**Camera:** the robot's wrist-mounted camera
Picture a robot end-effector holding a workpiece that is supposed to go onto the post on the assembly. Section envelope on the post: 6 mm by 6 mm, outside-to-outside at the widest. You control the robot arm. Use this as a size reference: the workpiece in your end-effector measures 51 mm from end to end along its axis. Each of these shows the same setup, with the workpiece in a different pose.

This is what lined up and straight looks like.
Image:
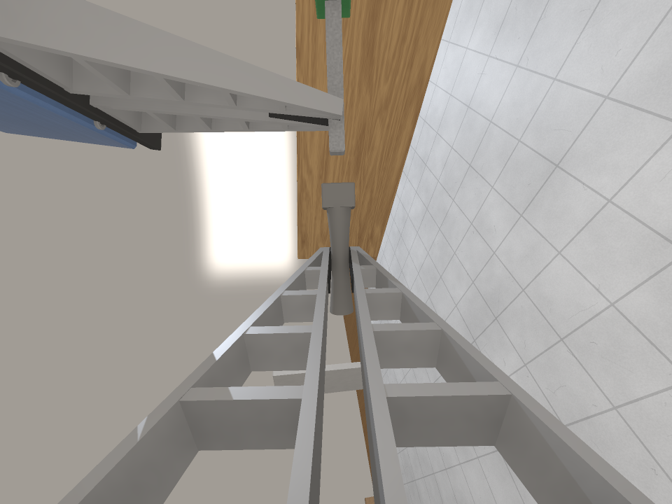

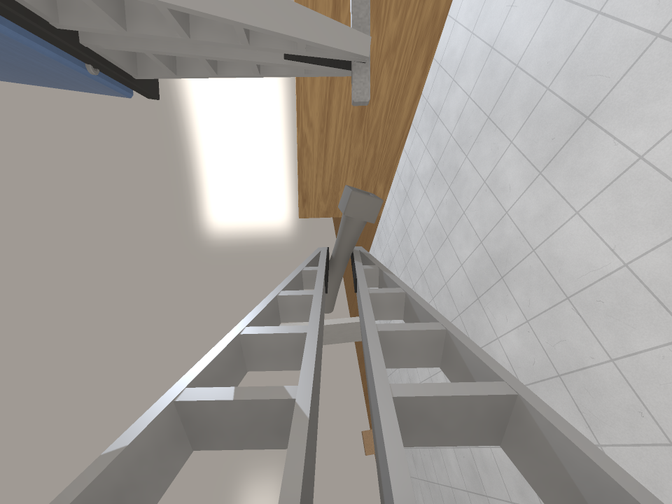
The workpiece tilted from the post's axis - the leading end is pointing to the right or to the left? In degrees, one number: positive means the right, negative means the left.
21
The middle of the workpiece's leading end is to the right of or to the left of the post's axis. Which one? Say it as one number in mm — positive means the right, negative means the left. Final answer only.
0.9
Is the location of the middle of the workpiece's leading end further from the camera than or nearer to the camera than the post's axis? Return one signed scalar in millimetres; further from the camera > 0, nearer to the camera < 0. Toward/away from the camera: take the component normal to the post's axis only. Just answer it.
-2.7
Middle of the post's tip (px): (360, 103)
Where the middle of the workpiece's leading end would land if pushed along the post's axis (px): (363, 101)
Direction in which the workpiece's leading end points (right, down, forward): [0.32, -0.89, -0.33]

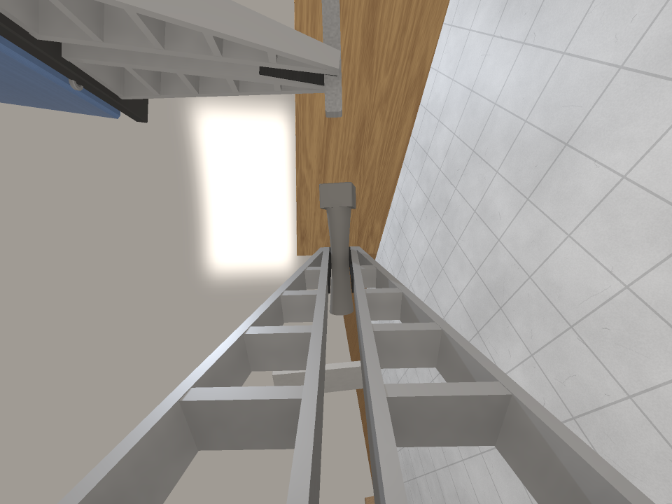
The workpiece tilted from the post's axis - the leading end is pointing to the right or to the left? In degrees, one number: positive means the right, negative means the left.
0
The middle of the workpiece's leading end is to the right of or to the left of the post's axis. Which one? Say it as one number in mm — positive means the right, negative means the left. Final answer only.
0.8
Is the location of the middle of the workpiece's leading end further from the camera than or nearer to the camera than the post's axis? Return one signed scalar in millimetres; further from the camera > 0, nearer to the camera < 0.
7.7
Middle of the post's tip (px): (333, 114)
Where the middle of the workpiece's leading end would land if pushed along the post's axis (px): (336, 123)
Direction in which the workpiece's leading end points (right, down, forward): [-0.03, -1.00, -0.08]

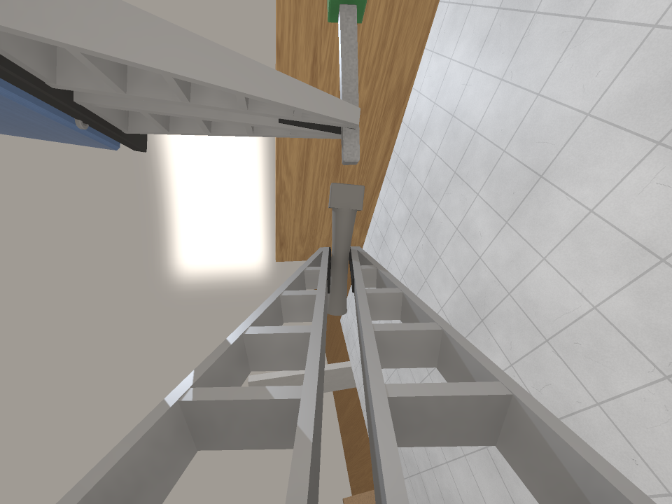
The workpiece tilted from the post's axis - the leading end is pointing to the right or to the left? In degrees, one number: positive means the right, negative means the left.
7
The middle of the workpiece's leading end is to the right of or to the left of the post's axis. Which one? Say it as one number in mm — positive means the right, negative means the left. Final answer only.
-1.7
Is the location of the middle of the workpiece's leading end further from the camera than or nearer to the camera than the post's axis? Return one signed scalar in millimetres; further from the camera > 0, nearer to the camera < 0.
2.6
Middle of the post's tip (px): (350, 163)
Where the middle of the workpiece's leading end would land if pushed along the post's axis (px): (346, 165)
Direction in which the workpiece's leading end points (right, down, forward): [0.09, -0.99, -0.14]

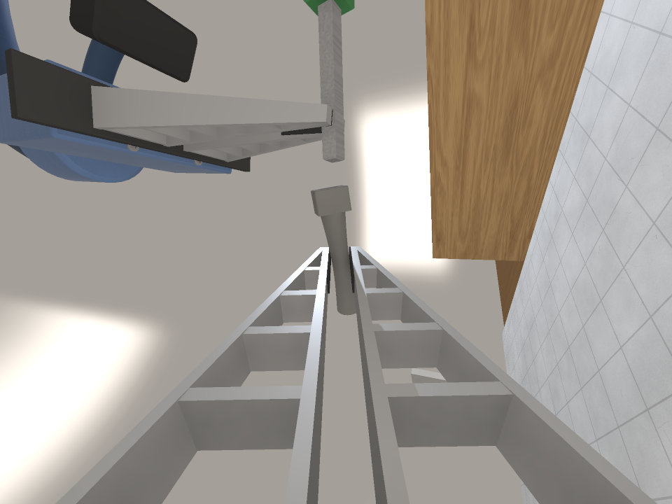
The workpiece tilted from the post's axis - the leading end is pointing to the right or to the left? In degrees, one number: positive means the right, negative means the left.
-8
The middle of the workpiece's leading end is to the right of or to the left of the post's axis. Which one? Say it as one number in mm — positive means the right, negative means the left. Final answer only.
-2.4
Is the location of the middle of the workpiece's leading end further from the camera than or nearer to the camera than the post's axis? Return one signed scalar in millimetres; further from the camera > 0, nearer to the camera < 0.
-0.6
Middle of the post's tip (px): (333, 160)
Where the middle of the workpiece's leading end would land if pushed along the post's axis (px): (327, 160)
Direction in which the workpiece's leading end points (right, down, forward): [-0.16, -0.95, -0.27]

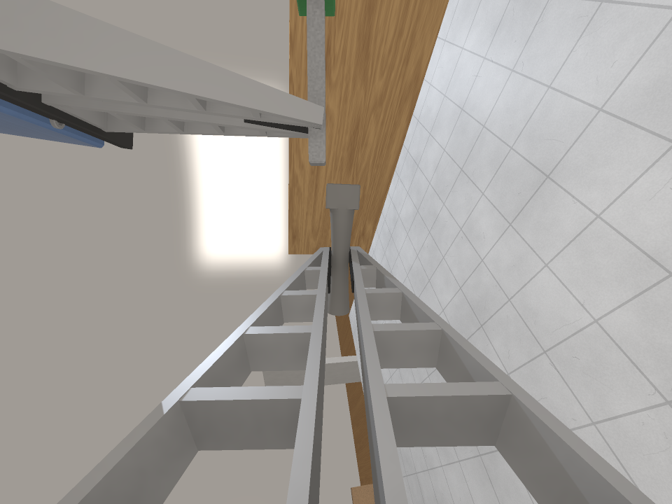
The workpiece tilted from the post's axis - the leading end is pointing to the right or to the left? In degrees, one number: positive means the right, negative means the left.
2
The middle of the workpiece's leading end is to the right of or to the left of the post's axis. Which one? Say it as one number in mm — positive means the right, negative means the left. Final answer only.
9.7
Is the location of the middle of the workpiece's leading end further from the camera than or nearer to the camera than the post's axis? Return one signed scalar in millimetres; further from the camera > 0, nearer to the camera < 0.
5.2
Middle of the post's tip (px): (317, 164)
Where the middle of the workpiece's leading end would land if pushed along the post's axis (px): (343, 167)
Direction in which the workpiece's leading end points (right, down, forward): [0.04, -0.99, -0.15]

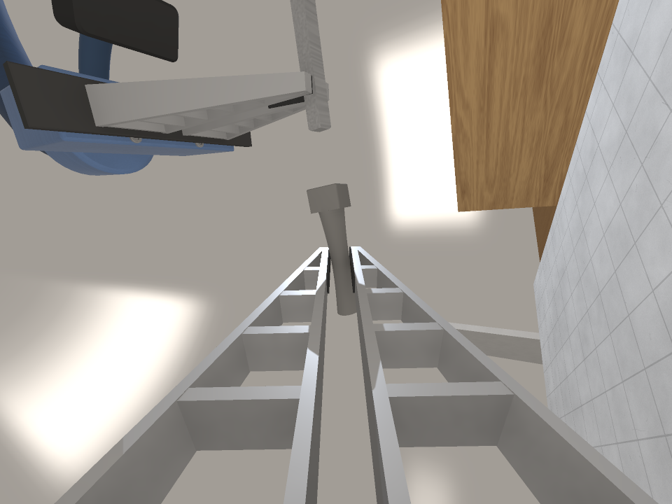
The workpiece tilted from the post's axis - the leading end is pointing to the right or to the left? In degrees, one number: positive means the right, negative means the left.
-3
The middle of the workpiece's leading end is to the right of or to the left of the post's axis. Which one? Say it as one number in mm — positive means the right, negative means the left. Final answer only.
-0.2
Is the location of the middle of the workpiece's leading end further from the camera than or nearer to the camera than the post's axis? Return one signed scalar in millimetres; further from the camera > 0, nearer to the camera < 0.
-0.1
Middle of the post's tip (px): (320, 129)
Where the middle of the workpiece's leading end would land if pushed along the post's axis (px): (319, 129)
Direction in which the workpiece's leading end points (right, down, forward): [-0.18, -0.97, -0.16]

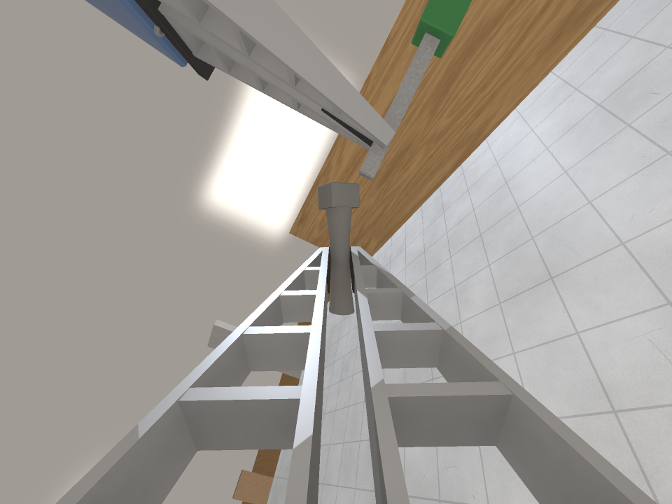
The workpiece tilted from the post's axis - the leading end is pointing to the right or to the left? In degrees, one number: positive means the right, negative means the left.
-27
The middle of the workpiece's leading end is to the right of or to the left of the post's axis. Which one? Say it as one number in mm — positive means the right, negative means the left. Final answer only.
-8.3
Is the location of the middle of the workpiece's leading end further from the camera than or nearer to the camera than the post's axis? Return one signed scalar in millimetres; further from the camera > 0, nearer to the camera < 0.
1.4
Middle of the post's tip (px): (365, 176)
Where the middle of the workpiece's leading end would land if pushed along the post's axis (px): (346, 167)
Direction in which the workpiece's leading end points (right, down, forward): [-0.03, -1.00, -0.08]
